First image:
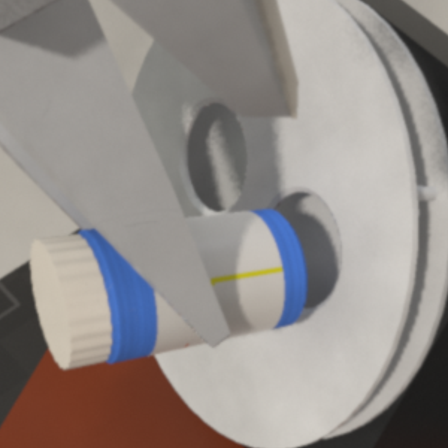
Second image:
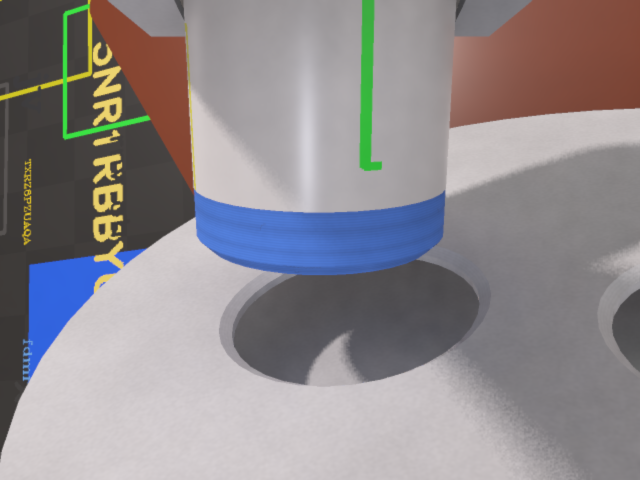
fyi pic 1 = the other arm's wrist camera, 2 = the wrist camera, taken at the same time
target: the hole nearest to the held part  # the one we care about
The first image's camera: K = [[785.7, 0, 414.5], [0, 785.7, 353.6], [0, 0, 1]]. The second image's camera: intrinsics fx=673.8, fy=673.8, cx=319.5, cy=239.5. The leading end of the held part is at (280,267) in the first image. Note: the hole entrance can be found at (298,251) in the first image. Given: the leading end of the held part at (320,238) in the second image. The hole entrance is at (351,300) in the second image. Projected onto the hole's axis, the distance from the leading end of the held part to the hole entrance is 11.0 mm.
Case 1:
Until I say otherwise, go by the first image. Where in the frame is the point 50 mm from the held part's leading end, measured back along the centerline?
(147,289)
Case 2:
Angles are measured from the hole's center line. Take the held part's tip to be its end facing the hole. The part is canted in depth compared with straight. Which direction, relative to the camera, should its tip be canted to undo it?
Away from the camera
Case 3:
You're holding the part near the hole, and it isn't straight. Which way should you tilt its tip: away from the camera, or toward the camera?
away
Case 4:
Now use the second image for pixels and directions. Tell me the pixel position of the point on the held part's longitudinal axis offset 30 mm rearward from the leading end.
(320,65)
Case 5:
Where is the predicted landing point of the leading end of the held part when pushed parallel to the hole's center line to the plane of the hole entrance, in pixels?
(330,290)
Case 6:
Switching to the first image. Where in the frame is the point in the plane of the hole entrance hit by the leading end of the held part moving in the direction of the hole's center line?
(303,266)
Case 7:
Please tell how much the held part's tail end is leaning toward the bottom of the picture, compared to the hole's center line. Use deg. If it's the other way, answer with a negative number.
4.8
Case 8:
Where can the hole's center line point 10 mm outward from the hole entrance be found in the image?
(277,252)
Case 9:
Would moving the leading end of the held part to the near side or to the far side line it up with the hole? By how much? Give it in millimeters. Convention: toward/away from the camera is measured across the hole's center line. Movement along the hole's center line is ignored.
far side, 2.2 mm
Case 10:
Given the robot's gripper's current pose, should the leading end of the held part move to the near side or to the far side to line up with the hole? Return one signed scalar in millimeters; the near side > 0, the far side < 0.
-2.2
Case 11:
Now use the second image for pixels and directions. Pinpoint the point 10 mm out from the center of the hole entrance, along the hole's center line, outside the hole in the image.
(342,251)
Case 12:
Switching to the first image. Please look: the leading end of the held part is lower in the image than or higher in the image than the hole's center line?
lower
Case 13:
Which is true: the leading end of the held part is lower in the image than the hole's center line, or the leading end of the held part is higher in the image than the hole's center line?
lower
